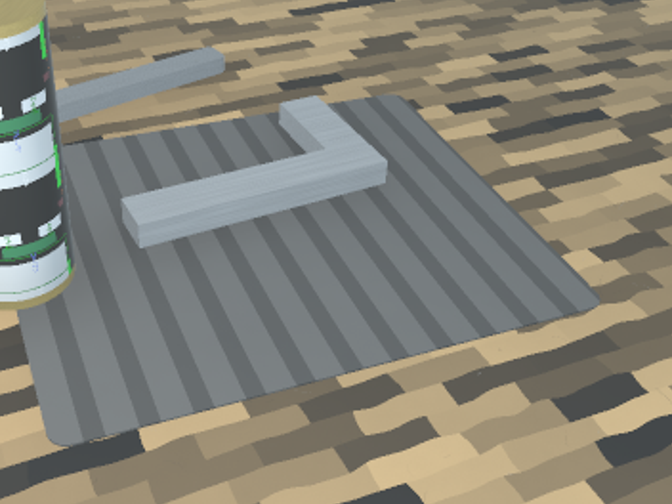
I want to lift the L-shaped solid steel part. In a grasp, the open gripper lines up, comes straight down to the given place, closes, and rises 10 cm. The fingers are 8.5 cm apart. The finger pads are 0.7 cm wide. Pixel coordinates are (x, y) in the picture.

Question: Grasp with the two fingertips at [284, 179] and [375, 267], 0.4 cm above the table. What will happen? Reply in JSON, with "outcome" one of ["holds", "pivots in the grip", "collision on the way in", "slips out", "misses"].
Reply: {"outcome": "collision on the way in"}
